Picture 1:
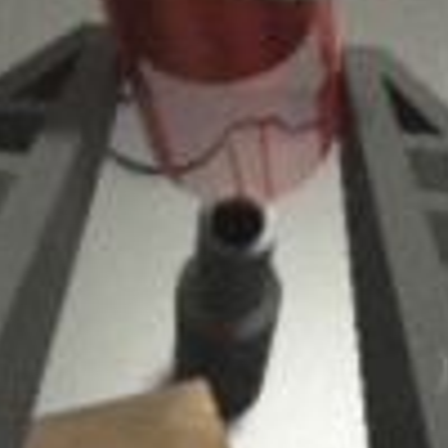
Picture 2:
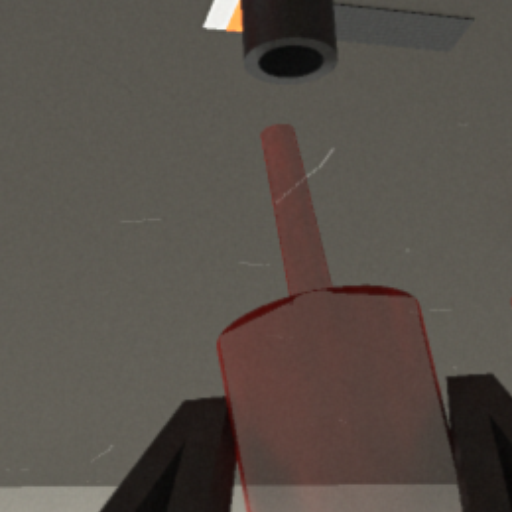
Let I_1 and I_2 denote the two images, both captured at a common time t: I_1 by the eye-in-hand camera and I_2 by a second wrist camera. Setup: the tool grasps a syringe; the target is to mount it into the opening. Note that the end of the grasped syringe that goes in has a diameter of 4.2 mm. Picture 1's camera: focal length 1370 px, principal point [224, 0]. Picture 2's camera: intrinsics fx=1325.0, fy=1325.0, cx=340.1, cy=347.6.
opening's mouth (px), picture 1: [237, 221]
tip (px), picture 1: [256, 197]
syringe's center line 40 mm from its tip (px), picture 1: [223, 19]
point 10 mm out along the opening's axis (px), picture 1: [242, 183]
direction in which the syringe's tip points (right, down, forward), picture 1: [0.09, 0.51, 0.86]
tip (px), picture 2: [277, 132]
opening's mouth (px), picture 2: [291, 62]
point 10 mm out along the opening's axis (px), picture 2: [297, 153]
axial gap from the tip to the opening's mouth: 8 mm
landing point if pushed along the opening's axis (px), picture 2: [273, 61]
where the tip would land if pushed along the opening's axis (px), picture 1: [252, 226]

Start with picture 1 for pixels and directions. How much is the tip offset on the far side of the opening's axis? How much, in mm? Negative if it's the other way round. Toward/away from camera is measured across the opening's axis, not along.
0

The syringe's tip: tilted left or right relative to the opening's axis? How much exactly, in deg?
right, 7°

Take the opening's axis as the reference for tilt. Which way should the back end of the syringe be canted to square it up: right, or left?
It should be canted right.

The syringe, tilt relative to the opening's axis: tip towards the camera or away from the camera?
away

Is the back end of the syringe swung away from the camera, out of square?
No
